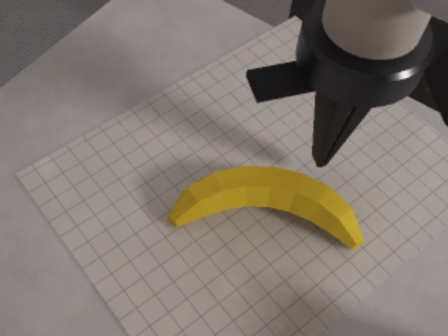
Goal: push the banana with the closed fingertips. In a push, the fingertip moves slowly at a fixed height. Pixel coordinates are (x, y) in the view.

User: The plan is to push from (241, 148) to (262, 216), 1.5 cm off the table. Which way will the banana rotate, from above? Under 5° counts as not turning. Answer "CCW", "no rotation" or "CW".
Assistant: CCW
